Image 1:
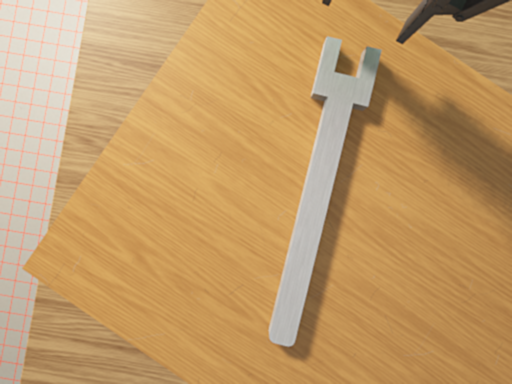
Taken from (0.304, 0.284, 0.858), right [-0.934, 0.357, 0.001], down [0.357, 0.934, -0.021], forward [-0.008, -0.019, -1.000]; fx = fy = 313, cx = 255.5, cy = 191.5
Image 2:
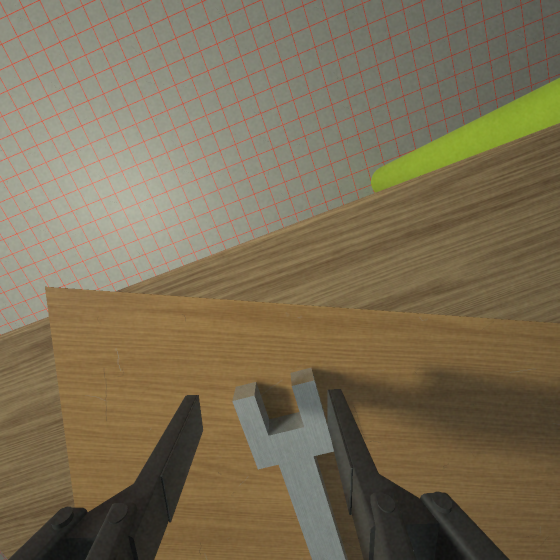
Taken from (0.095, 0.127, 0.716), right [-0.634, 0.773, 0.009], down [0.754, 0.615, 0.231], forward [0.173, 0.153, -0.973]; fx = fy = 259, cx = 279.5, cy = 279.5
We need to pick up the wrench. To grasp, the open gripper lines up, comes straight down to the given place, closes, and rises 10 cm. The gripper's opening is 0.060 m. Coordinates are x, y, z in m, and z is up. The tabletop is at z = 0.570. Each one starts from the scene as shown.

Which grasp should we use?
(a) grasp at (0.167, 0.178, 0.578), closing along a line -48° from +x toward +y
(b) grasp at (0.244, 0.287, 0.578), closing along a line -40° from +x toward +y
(b)
